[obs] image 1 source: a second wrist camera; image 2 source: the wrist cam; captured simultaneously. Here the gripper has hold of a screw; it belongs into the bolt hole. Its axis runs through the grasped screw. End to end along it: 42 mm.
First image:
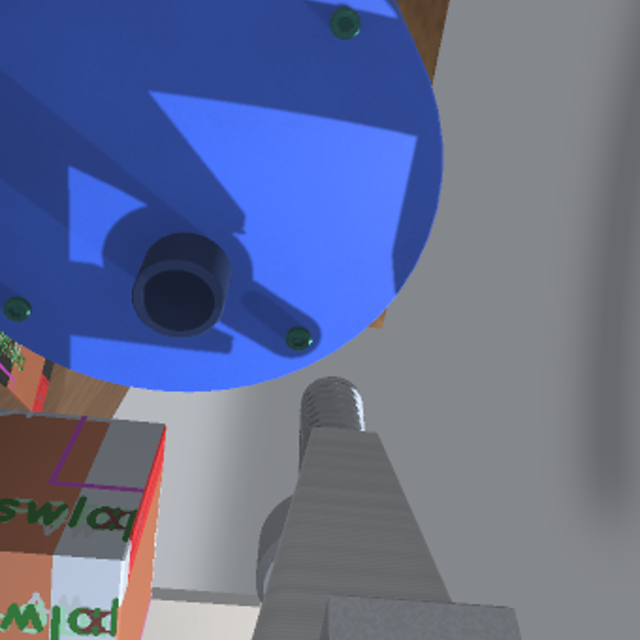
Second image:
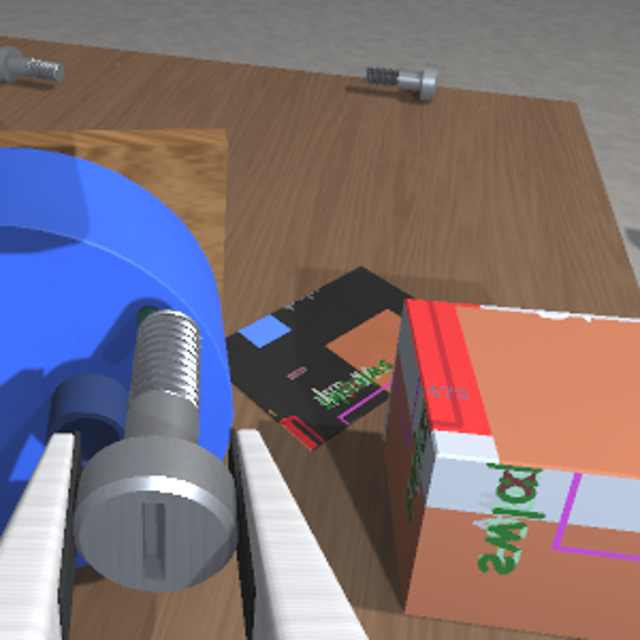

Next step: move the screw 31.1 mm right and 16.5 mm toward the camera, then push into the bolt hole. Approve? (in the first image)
Not yet. That move goes the wrong way. Swing the screw's rear end 4 degrees away from the camera, pivoting on its tip. Shift the screw 31.1 mm left and 16.5 mm toward the camera. Then slide it straight in.
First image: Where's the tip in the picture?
(331, 400)
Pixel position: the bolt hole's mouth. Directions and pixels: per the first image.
(178, 301)
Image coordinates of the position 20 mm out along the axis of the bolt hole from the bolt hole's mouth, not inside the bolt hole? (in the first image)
(156, 371)
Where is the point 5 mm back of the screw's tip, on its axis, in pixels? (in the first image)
(331, 417)
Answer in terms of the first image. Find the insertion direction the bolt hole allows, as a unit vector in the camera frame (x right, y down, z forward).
[-0.03, -0.43, 0.90]
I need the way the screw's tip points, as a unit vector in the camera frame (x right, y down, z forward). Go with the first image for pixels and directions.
[-0.03, -0.36, 0.93]
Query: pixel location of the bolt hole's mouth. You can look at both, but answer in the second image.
(87, 442)
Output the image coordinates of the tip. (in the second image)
(169, 333)
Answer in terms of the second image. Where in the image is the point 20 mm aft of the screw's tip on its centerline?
(163, 416)
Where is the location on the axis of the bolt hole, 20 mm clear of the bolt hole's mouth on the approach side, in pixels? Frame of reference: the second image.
(80, 529)
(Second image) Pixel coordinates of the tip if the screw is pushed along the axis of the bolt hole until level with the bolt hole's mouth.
(168, 320)
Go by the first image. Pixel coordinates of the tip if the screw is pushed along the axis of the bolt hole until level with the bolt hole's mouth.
(331, 388)
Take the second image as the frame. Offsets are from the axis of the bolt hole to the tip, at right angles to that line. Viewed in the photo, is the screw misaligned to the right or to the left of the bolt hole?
Right
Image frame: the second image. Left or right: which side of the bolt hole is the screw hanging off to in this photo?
right
